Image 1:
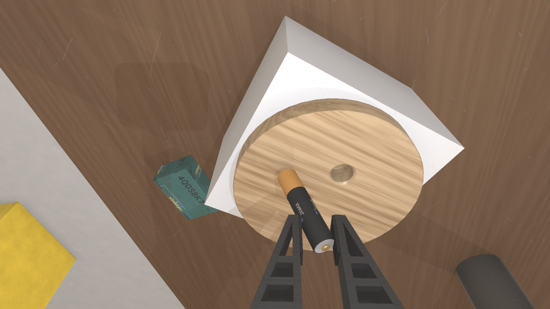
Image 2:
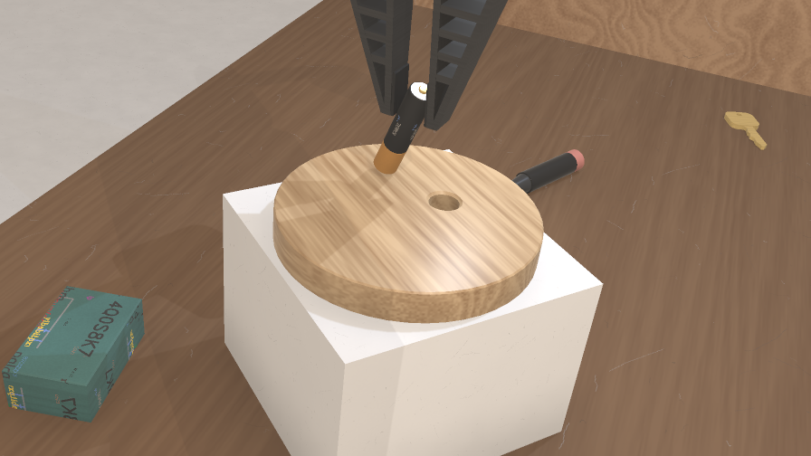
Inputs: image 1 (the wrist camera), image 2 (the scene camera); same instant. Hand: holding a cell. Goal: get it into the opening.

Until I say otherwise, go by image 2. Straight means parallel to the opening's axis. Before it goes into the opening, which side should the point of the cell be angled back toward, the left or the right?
It should be angled back toward the right.
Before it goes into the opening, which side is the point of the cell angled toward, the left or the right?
It's angled toward the left.
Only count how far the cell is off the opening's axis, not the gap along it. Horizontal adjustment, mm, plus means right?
25.9 mm
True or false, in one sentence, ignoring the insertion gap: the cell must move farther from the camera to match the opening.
False, it must not move farther from the camera.
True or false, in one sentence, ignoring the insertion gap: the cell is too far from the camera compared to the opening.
True, it is too far from the camera.
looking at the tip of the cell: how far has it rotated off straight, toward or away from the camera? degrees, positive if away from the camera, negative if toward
+16°
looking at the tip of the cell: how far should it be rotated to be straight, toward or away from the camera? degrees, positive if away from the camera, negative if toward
-16°
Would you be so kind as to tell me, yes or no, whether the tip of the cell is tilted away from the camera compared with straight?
Yes
